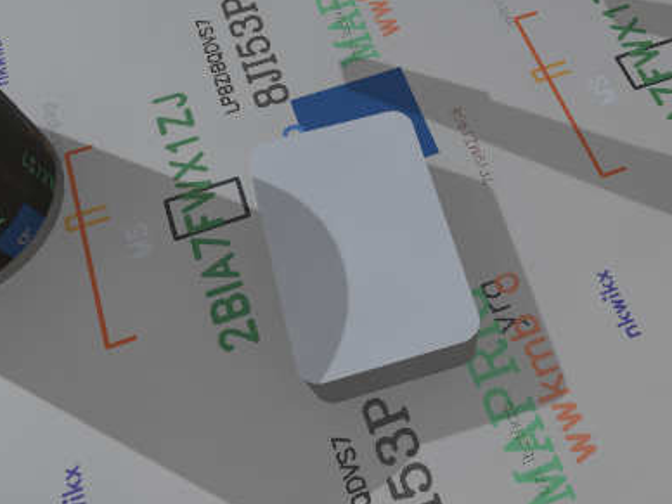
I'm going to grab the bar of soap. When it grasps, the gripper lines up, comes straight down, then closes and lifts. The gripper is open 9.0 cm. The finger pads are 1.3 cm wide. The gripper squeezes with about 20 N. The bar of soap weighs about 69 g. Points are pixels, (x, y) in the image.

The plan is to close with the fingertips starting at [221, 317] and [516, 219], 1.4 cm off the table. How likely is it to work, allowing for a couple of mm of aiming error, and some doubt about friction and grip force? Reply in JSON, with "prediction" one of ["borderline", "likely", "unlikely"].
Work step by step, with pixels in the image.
Way in: clear.
The fingers overlap it by 0.9 cm from their tips.
Width at the pads: 4.9 cm
Once gripped, the pads press on it head-on.
Weight: about 69 g
Center of mass: [363, 253], 0.6 cm horizontally from the middle of where it's gripped
The pads can hold that.
Answer: {"prediction": "likely"}
